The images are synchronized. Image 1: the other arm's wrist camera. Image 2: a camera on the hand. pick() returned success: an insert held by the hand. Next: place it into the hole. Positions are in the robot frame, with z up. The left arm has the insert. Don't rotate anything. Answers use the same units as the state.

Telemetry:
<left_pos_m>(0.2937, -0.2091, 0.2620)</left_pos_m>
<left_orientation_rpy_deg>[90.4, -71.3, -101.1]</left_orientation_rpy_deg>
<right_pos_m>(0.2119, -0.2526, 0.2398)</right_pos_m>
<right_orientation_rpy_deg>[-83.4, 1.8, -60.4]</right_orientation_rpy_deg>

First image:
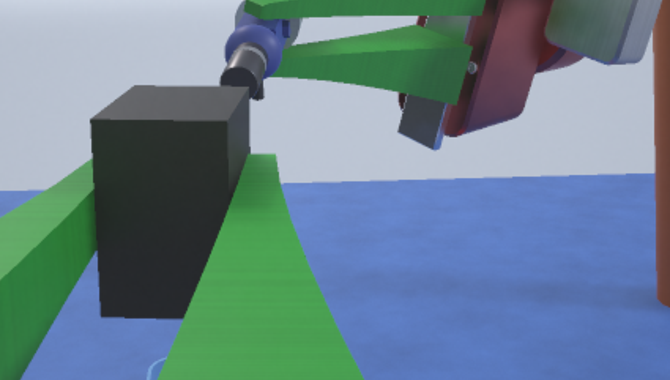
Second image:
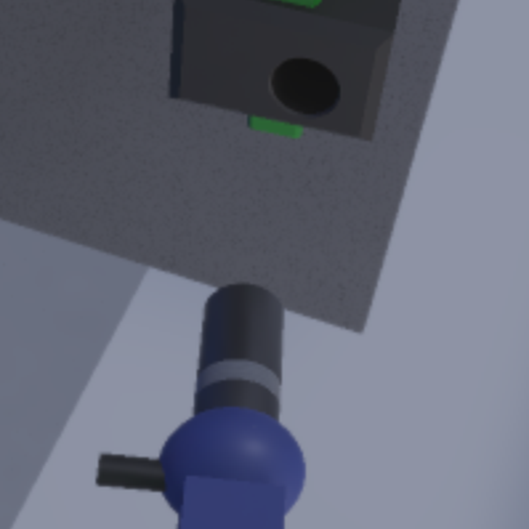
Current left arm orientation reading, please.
[90.4, -71.3, -101.1]

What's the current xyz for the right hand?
(0.2119, -0.2526, 0.2398)
